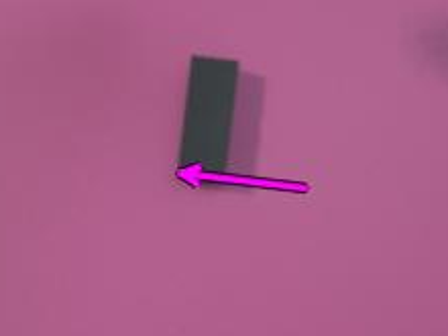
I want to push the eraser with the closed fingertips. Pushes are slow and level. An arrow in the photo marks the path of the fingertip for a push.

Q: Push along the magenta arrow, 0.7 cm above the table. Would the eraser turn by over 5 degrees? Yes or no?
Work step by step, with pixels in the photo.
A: The push goes from (304, 188) to (181, 173).
In the photo, it goes mostly left.
The center of mass is at (208, 120).
The push's line passes below the center of mass.
Pushing left, below the center of mass, turns it clockwise.
Answer: Yes
